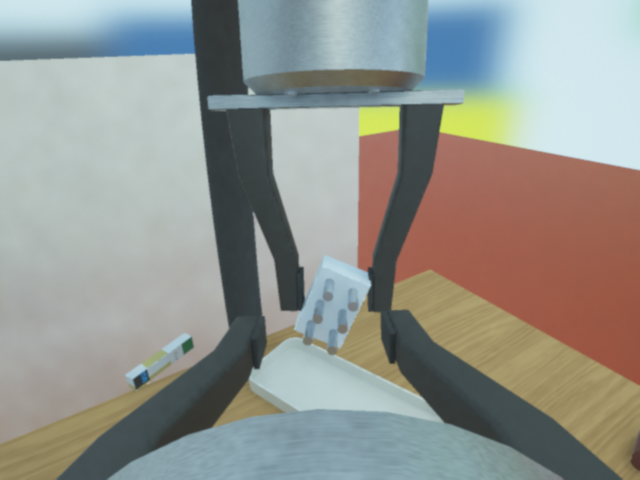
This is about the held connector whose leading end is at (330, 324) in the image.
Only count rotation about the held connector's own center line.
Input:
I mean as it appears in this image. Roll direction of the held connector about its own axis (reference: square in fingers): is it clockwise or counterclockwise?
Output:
Clockwise
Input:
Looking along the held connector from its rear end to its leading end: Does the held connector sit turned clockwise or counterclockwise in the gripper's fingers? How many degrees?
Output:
Counterclockwise, 23 degrees
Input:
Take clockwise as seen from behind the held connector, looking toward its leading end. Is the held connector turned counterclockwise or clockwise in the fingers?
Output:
Counterclockwise
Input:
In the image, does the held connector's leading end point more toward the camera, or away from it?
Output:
Toward
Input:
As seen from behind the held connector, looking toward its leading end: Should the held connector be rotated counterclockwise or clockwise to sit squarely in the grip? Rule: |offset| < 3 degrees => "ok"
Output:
Clockwise
